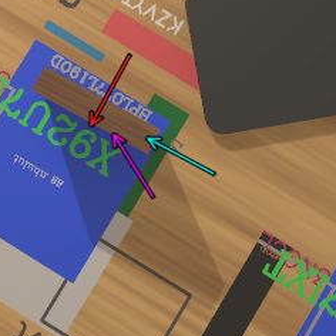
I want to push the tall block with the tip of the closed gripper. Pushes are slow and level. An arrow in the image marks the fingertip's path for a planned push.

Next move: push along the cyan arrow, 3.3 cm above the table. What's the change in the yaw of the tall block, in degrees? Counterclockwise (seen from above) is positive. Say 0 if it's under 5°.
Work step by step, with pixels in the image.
The push goes from [213, 173] to [148, 138].
In the image, it goes mostly left.
The center of mass is at [98, 112].
The push's line passes through the center of mass.
Pushing left, through the center of mass, slides it with almost no turn.
Answer: 0
